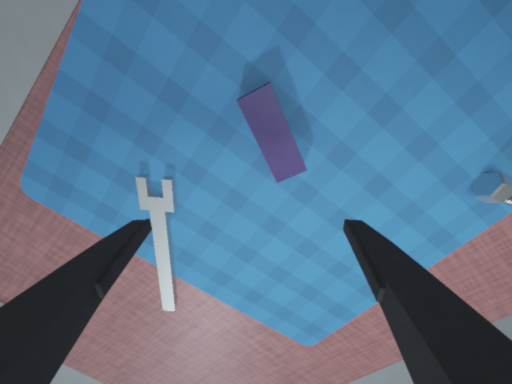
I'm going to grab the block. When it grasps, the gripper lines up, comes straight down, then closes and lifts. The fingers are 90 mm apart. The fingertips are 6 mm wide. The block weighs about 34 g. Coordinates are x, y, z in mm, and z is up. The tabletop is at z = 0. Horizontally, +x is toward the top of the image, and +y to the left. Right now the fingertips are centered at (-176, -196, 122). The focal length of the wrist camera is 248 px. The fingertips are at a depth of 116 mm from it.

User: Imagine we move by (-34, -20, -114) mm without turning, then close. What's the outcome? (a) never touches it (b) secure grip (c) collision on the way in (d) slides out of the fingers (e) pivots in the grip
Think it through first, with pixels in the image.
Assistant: Open fingertips: (228, 186) and (325, 186)
Their height above the table: 8 mm
Way in: clear.
Between the pads: nothing. They close 4 mm to the side of it.
Answer: a
